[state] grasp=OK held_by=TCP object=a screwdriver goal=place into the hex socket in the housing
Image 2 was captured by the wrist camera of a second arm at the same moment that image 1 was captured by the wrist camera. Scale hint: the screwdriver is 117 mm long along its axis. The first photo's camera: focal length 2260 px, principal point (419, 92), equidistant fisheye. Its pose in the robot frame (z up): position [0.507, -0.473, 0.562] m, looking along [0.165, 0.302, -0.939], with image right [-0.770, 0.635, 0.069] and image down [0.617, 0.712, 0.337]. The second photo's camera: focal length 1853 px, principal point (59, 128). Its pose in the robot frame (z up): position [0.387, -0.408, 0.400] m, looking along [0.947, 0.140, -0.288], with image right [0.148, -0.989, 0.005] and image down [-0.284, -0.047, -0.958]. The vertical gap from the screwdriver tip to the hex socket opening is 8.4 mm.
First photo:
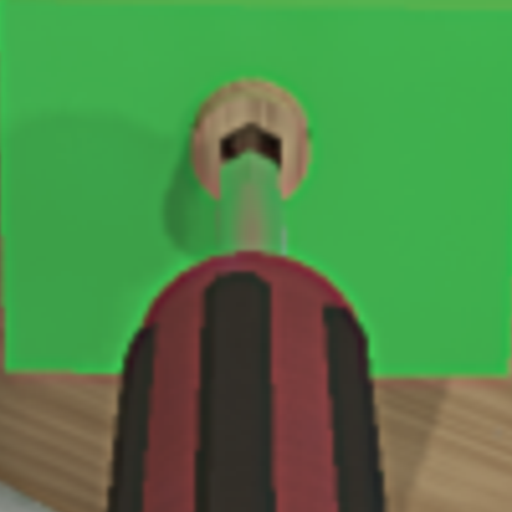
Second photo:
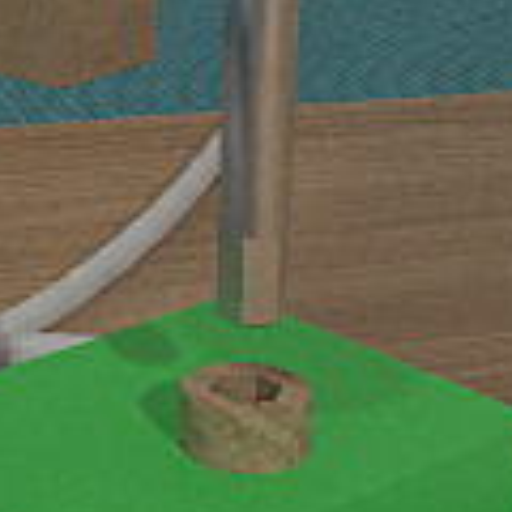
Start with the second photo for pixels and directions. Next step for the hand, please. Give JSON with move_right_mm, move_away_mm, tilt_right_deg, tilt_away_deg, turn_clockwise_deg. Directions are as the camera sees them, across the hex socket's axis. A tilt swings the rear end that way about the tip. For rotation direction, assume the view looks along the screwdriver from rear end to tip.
{"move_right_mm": -0.1, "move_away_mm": 0.1, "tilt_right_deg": 0, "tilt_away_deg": 0, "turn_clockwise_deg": 0}
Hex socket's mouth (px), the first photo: (250, 154)
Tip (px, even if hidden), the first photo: (250, 179)
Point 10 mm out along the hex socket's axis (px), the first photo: (250, 186)
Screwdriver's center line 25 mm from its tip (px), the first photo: (250, 270)
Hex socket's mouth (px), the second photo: (246, 388)
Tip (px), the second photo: (250, 315)
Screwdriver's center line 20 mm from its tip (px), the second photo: (257, 135)
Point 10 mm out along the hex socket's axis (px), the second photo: (249, 301)
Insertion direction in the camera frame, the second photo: [-0.01, 0.96, 0.29]
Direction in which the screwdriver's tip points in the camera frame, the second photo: [0.00, 0.96, 0.29]
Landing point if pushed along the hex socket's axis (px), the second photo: (247, 389)
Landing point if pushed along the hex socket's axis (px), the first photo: (250, 152)
